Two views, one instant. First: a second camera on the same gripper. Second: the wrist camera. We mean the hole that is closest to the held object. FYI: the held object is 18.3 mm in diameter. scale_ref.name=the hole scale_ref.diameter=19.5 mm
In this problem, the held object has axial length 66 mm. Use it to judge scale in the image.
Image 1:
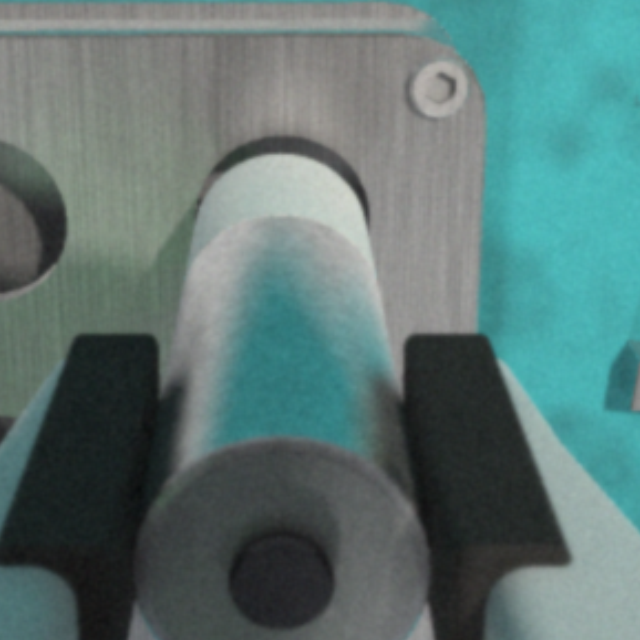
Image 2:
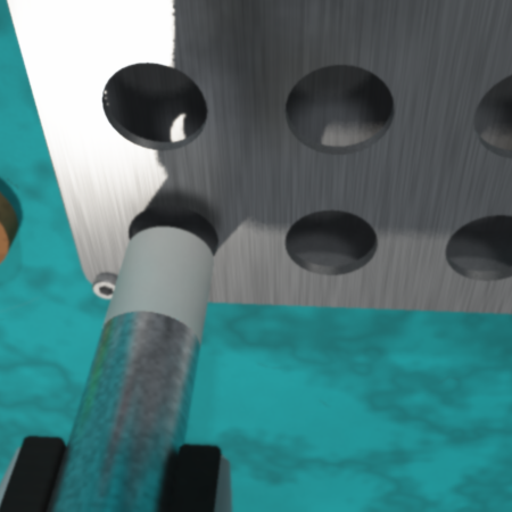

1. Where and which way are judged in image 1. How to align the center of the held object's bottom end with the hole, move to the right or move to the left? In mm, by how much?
Right, 0.2 mm

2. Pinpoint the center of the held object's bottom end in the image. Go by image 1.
(280,235)

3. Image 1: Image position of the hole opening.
(282,220)

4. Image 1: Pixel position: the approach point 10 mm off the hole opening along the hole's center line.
(282,249)

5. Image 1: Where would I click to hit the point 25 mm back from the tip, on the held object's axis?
(280,323)

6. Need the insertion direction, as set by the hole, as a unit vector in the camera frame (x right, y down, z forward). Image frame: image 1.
[0.00, -0.31, 0.95]

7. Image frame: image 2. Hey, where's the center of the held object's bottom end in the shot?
(170,257)

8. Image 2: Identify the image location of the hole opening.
(173,239)

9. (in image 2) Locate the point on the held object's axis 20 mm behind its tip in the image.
(152,336)

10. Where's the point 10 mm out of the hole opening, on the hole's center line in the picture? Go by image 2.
(165,274)

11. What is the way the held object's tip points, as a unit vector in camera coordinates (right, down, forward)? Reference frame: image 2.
[0.07, -0.64, 0.76]

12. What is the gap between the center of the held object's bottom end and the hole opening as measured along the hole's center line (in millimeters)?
5.3 mm

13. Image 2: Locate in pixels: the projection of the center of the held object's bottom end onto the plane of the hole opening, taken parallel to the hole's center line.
(174,239)

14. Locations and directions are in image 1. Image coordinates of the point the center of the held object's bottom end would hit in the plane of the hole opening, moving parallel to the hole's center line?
(280,220)

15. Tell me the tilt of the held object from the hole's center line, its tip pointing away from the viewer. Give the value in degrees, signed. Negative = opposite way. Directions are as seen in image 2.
0
